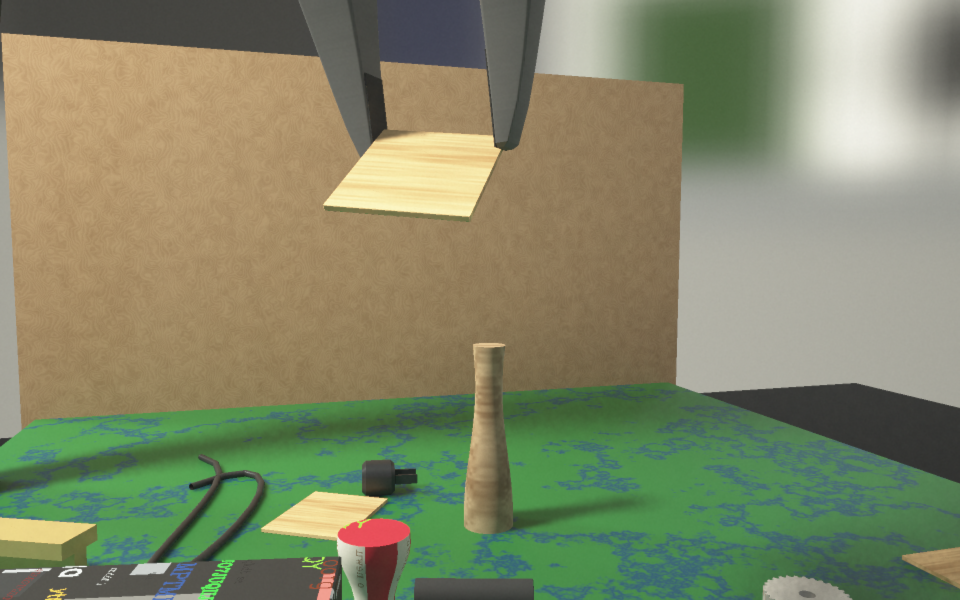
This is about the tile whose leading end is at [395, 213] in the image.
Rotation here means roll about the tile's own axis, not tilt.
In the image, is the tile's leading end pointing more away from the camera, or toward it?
Toward
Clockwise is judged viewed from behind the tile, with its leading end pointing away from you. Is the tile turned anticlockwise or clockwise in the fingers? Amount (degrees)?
Anticlockwise, 12.8°
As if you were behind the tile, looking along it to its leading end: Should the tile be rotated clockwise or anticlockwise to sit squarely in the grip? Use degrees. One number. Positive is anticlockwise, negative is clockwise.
-12.8
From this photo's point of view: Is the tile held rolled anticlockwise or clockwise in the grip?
Clockwise
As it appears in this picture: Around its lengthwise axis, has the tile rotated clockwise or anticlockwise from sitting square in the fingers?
Clockwise
